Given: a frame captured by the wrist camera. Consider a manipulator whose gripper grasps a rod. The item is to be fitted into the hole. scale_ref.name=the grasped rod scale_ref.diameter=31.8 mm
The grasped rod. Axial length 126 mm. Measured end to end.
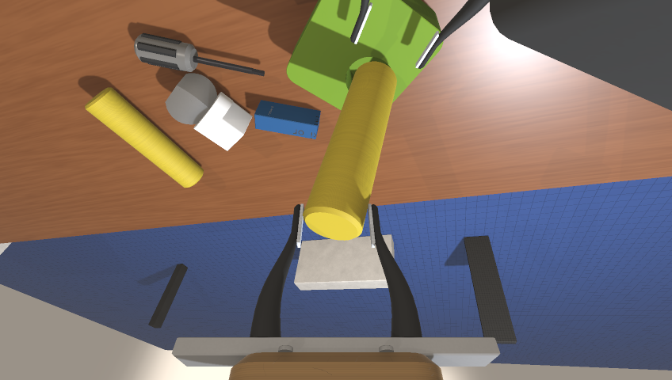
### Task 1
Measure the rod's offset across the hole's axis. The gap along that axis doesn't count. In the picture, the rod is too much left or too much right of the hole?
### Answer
Too much right
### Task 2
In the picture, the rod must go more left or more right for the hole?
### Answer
More left
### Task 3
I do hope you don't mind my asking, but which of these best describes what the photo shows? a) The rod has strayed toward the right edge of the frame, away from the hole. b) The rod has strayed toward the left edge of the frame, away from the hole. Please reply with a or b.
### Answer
a
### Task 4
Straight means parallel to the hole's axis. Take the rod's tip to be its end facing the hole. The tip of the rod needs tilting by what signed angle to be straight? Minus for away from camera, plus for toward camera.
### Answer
-5.7°
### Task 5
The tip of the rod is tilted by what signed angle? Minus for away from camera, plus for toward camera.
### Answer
+5.7°
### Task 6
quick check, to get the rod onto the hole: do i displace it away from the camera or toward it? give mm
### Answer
away from the camera, 4.3 mm
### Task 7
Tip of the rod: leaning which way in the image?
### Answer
Right
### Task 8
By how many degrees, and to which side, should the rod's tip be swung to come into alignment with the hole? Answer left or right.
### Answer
9.3 degrees, left
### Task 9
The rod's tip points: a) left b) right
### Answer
b
